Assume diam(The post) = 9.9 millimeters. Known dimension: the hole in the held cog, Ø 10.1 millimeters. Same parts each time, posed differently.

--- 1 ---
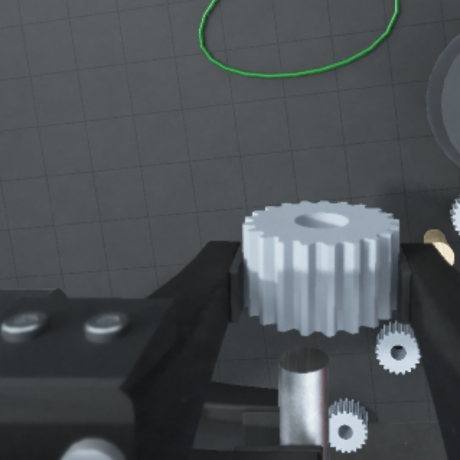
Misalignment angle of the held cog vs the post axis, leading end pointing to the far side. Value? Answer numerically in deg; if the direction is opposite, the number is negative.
0
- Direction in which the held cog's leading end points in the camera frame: [-0.01, 0.99, 0.13]

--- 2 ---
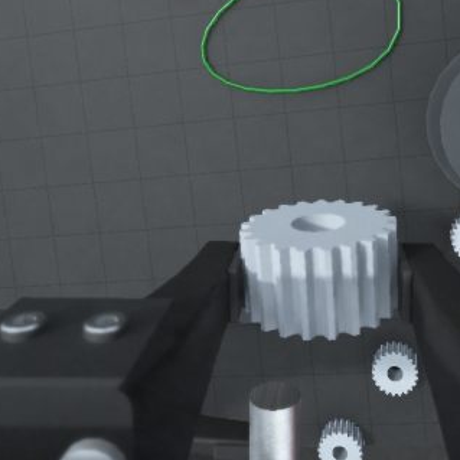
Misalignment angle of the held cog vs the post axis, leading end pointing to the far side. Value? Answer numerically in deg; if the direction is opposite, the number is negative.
3
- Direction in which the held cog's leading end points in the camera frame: [0.05, 0.98, 0.16]

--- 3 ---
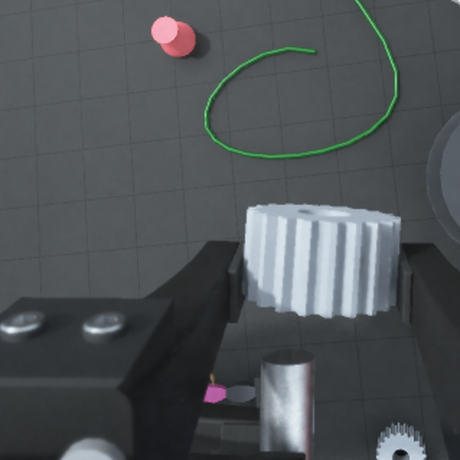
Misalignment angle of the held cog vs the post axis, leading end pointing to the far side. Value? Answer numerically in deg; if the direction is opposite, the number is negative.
3
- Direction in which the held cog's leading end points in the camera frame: [-0.07, 1.00, -0.03]

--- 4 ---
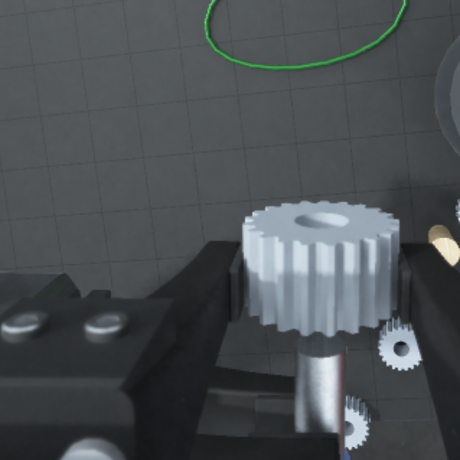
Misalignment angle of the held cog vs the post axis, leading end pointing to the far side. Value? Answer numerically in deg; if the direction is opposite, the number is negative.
0
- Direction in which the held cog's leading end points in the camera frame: [-0.01, 0.99, 0.13]

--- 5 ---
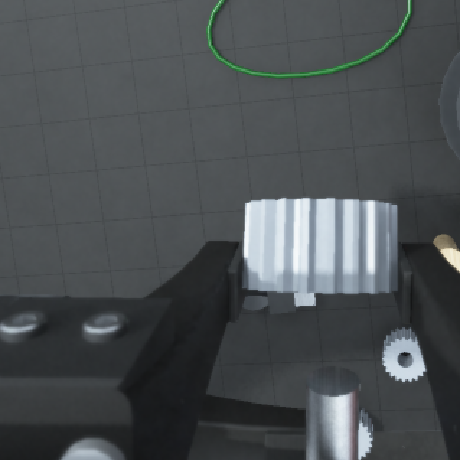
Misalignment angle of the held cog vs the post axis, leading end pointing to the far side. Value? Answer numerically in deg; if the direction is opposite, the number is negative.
-20
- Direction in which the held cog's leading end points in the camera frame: [-0.02, 0.98, -0.22]

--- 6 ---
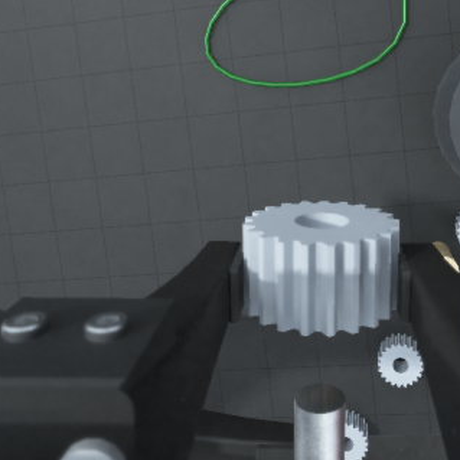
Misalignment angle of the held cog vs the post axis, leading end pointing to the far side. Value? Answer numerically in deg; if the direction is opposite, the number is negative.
0
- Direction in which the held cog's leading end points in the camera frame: [-0.01, 0.99, 0.13]

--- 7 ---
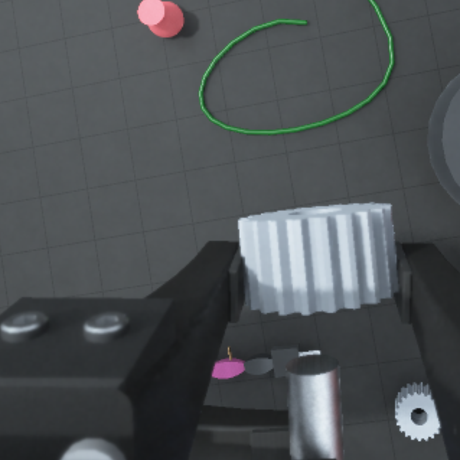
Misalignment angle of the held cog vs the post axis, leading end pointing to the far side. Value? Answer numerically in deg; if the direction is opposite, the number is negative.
-3
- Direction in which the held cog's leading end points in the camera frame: [0.10, 0.99, -0.06]

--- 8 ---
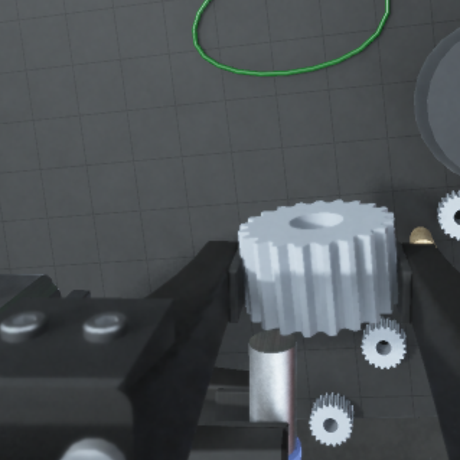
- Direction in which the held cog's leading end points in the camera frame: [0.09, 0.99, 0.13]
